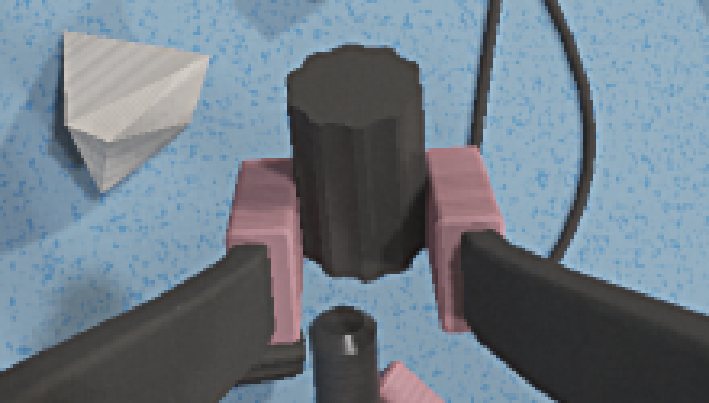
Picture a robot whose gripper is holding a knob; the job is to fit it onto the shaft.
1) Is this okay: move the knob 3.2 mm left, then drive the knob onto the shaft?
Not yet. Swing the knob's rear end 3° farther from the camera, pivoting on its leading end. Then make that move, and slide it straight on.
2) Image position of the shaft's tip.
(341, 320)
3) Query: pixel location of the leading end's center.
(364, 237)
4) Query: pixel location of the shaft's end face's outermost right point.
(364, 319)
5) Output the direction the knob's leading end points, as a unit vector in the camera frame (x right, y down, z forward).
[0.05, 0.78, 0.62]
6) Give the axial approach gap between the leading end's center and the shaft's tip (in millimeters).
12.2 mm
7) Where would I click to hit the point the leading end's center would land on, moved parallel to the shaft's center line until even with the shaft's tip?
(369, 318)
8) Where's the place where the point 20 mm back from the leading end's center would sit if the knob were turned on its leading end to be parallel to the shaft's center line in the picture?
(355, 84)
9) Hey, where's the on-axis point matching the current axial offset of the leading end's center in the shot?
(335, 238)
